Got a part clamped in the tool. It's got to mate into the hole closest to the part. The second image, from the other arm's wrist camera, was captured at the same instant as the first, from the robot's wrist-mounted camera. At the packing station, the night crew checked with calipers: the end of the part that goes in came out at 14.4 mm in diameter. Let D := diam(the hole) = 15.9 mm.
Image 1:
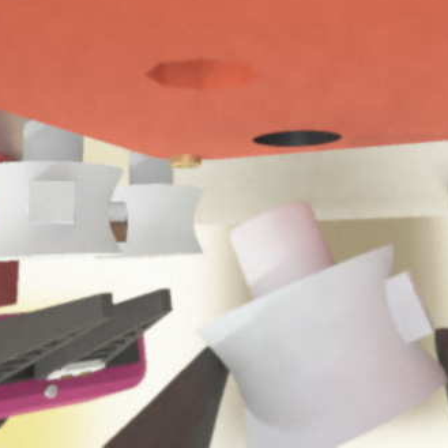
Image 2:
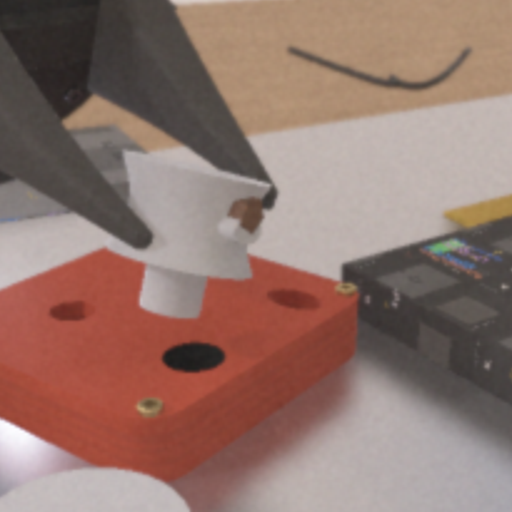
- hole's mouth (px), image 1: [297, 139]
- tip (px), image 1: [269, 217]
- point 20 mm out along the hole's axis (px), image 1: [301, 254]
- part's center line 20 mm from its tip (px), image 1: [314, 331]
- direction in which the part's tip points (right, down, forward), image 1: [-0.39, -0.89, 0.23]
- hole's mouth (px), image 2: [193, 356]
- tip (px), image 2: [169, 310]
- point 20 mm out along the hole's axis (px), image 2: [190, 283]
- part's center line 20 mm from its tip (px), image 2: [185, 229]
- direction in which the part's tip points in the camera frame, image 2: [-0.23, 0.95, 0.21]
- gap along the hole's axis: 13.7 mm
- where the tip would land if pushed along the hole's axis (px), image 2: [172, 360]
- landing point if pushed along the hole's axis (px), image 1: [267, 138]

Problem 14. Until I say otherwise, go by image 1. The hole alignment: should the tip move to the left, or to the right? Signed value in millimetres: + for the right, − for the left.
5.3

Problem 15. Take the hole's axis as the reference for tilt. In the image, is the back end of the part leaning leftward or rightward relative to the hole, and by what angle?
Rightward, 20°

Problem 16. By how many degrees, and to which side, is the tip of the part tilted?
20° to the left

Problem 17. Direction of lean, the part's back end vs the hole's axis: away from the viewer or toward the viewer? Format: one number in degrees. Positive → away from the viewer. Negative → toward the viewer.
-5

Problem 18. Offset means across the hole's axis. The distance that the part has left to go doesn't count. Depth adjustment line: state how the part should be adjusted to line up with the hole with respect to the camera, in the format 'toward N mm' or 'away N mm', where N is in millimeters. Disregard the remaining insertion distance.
away 1.6 mm

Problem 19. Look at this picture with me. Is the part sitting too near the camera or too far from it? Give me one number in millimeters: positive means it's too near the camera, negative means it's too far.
+1.6 mm

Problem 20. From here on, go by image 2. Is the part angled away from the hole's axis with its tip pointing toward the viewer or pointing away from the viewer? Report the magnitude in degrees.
15° toward

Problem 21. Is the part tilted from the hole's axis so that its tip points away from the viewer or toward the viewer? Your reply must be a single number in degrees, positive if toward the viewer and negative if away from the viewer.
15
